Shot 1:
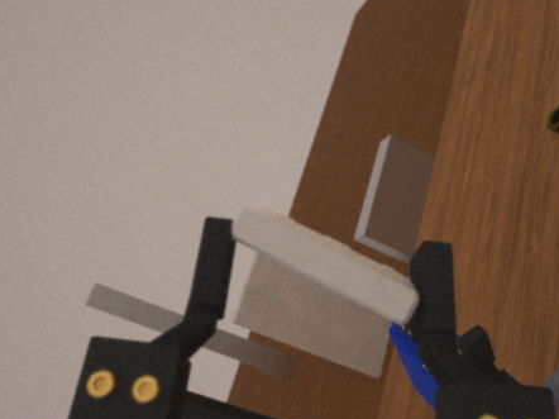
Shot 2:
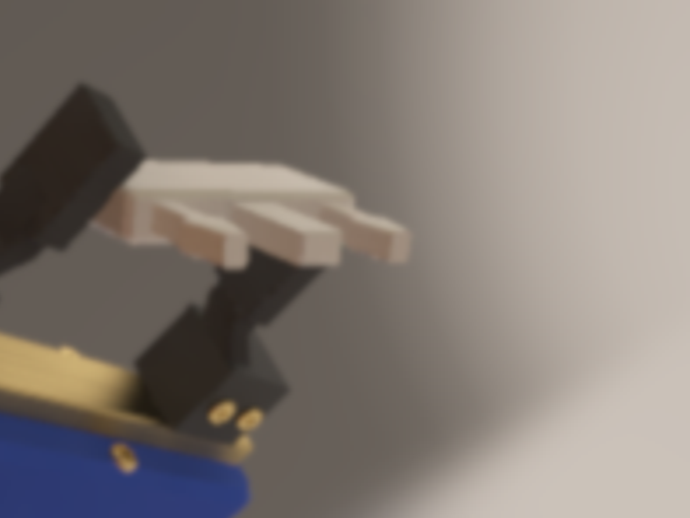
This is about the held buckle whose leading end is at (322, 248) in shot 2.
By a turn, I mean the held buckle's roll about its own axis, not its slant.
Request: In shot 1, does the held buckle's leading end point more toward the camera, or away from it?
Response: away
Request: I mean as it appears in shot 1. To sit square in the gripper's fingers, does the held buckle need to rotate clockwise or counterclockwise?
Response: counterclockwise
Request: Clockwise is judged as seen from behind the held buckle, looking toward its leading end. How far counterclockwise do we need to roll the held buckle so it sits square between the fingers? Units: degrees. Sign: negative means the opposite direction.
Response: 19
